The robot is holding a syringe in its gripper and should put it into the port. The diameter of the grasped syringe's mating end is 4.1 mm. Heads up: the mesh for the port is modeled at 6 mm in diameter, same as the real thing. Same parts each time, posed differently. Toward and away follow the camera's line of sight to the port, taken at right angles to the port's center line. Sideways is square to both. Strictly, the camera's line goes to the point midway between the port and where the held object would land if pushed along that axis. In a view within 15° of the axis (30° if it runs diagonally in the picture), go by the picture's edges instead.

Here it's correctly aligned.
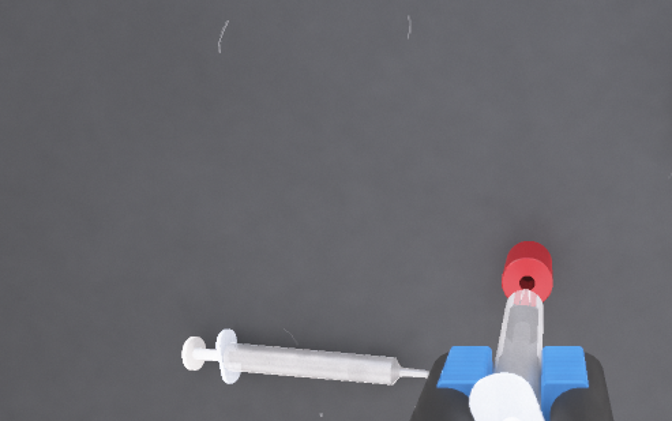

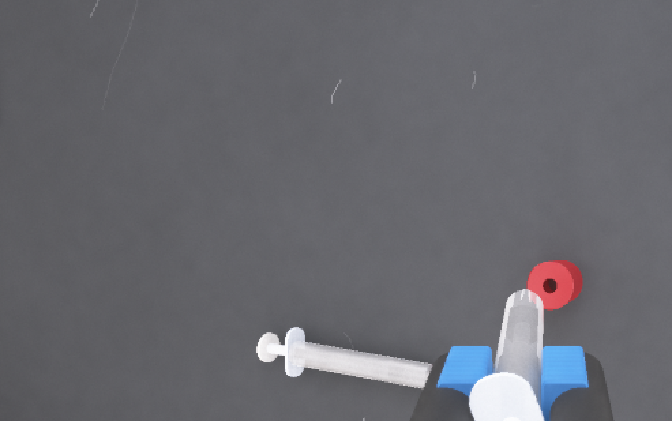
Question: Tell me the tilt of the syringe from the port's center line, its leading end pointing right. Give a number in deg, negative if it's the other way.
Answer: -11
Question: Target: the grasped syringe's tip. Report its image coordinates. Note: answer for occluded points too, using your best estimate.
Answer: [526, 293]

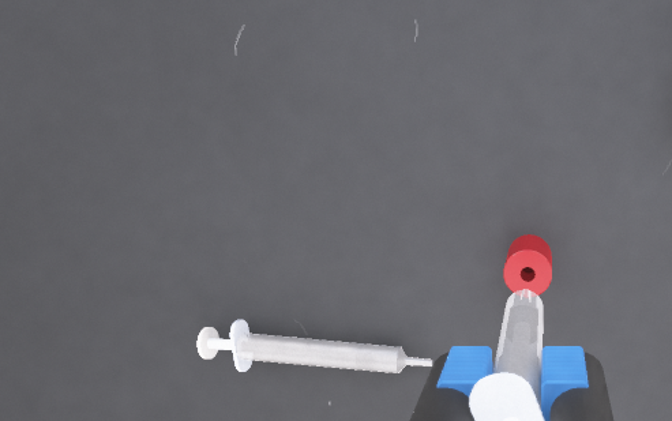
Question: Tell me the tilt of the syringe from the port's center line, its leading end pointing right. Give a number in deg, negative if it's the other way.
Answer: 0
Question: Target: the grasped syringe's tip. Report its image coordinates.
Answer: [526, 293]

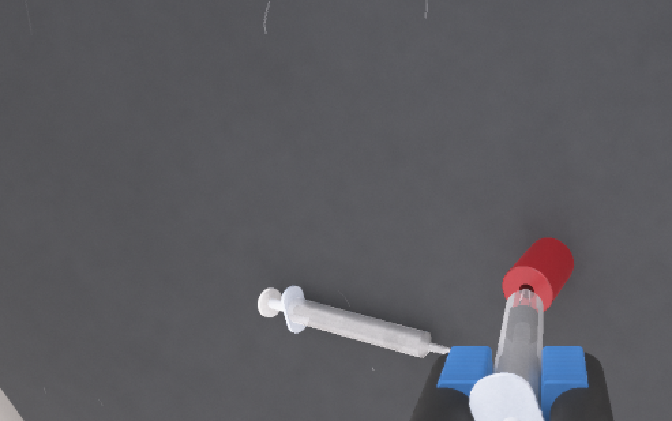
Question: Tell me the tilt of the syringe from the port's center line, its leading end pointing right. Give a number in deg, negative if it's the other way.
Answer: -10
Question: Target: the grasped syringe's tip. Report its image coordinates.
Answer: [526, 293]

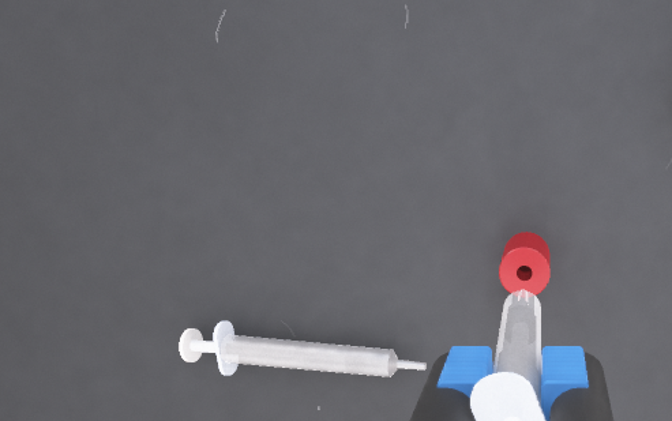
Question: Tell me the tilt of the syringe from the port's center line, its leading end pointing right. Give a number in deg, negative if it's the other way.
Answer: -1
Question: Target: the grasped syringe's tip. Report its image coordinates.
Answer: [523, 293]
